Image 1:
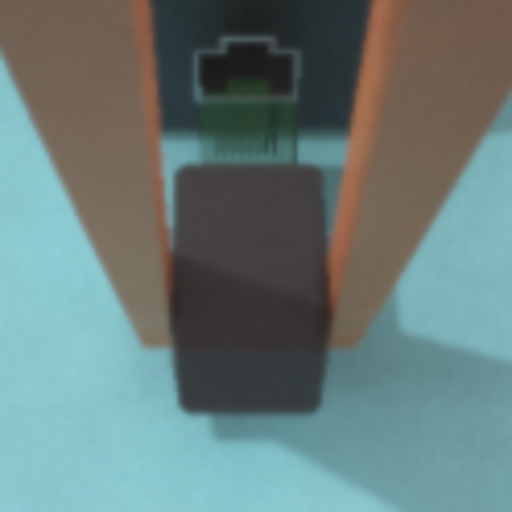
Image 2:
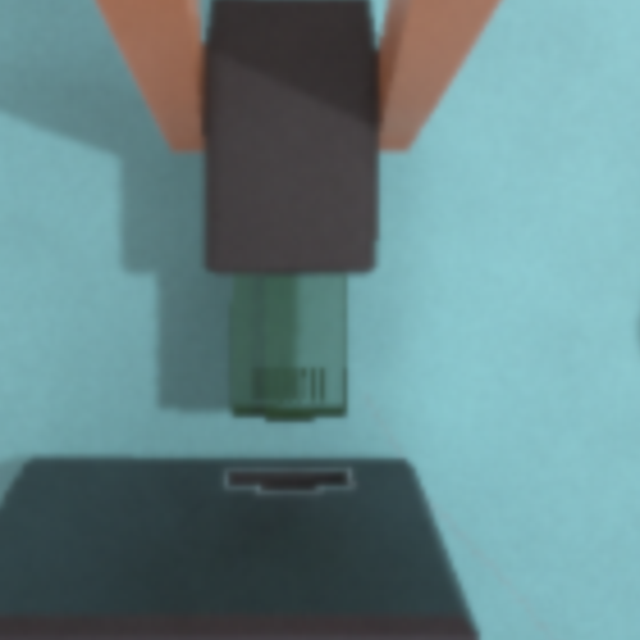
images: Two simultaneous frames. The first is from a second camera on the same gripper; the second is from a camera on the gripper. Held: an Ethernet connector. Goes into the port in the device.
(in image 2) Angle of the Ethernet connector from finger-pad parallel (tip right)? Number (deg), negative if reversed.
-0.2
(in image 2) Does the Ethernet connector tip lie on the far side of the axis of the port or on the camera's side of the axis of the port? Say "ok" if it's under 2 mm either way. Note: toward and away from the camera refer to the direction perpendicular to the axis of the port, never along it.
ok
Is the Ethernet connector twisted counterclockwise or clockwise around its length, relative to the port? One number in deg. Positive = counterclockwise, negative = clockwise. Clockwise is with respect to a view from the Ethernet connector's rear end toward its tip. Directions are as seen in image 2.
0.0
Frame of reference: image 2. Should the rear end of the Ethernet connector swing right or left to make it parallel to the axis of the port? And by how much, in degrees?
0.1° left
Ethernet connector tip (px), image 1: (247, 112)
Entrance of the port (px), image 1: (247, 76)
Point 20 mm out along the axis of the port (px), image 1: (248, 188)
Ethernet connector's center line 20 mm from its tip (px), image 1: (248, 229)
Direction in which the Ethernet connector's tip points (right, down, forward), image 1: [0.00, -0.80, 0.61]
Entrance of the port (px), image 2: (288, 477)
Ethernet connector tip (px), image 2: (288, 411)
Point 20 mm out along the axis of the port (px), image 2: (289, 286)
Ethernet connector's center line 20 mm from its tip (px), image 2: (289, 218)
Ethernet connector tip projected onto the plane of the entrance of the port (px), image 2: (288, 478)
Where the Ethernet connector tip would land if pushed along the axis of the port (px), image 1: (247, 75)
